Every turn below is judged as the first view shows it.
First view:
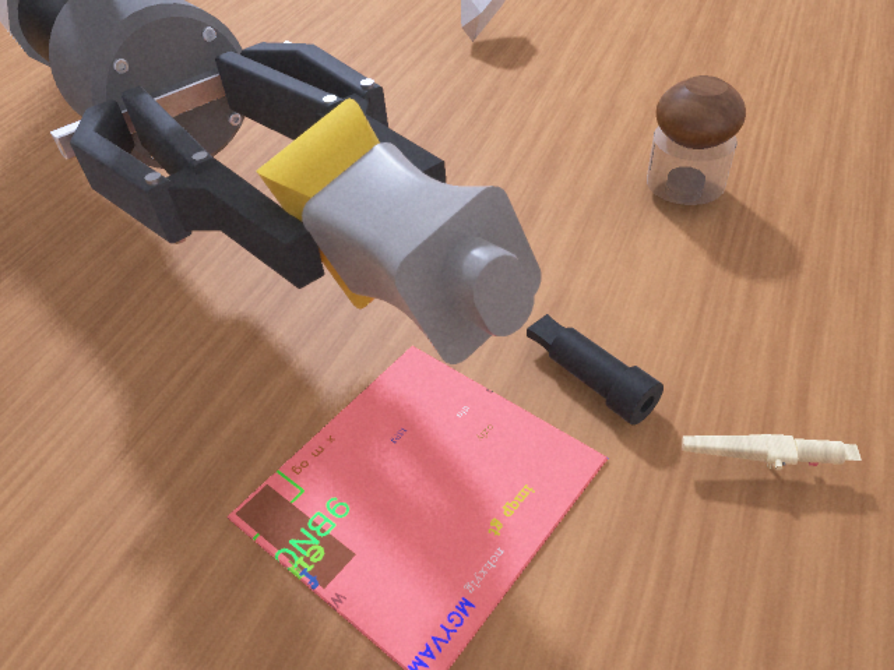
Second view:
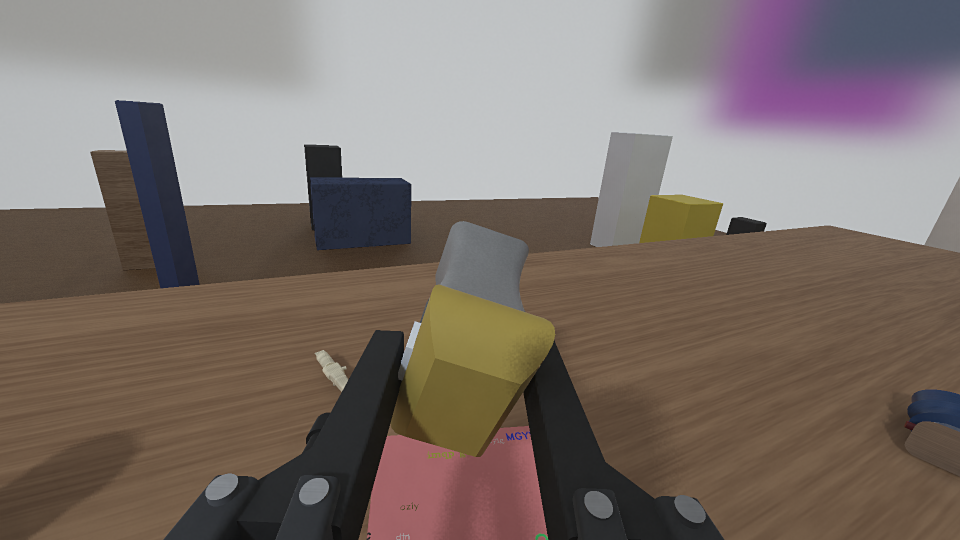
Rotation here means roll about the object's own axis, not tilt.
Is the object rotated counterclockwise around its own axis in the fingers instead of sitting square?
yes

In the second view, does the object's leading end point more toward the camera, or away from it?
away

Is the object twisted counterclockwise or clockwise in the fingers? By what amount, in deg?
counterclockwise, 15.2 degrees
